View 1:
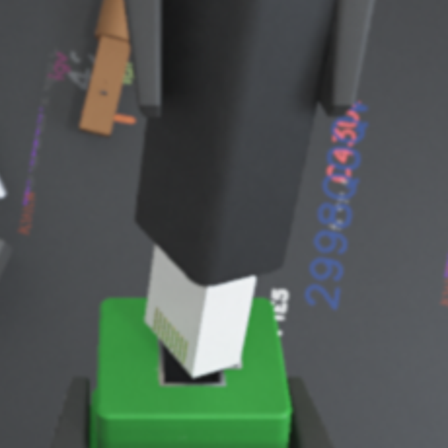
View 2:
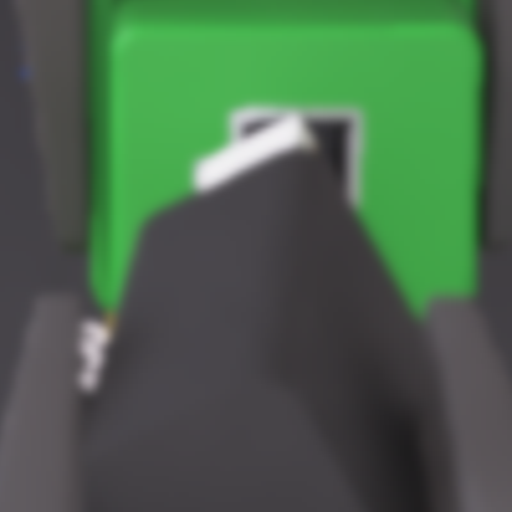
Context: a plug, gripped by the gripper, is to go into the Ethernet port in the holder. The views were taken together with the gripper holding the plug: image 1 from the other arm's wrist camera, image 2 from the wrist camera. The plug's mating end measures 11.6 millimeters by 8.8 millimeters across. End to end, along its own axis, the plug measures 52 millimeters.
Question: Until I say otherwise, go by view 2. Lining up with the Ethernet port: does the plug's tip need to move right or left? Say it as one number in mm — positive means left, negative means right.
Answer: 0
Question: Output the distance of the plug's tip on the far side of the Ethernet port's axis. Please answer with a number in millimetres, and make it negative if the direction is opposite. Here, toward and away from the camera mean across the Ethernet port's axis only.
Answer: 0
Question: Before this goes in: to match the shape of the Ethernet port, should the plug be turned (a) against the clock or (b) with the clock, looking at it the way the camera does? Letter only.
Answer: b
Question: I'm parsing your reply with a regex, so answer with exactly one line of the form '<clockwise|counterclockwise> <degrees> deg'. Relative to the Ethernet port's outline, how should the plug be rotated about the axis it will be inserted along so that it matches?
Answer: clockwise 29 deg
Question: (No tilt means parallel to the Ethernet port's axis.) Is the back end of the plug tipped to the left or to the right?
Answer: left
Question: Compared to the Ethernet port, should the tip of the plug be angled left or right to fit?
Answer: Left.
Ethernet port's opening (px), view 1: (190, 352)
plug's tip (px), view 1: (190, 343)
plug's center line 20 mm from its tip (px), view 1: (213, 207)
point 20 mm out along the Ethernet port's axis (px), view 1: (194, 217)
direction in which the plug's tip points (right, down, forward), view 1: [-0.10, 0.83, 0.55]
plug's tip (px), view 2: (296, 216)
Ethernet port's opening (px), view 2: (295, 209)
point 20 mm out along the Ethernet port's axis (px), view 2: (315, 317)
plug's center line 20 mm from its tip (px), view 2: (281, 325)
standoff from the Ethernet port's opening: 1 mm
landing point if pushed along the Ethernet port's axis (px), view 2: (295, 209)
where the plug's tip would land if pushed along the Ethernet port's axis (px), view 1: (190, 352)
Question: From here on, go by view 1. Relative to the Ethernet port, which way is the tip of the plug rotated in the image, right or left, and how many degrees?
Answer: Left, 6 degrees
